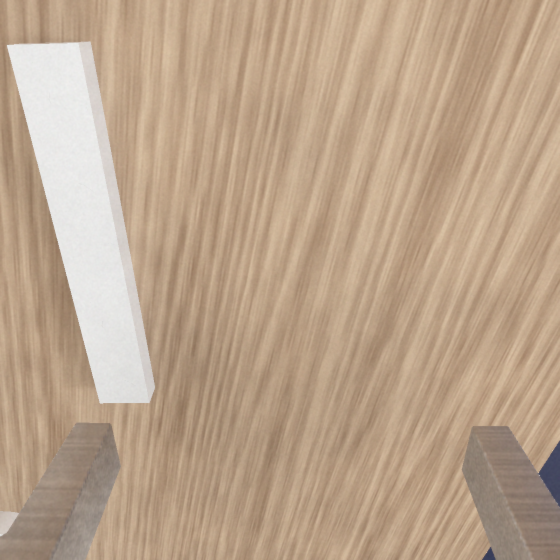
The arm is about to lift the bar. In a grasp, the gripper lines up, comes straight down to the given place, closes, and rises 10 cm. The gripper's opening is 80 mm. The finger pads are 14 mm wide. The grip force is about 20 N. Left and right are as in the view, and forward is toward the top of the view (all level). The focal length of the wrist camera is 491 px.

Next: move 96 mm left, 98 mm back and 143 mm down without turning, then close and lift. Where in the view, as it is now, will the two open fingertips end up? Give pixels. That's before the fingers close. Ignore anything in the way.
[56, 377] and [192, 377]

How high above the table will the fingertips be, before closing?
3 mm

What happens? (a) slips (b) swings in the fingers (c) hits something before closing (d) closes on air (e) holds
e
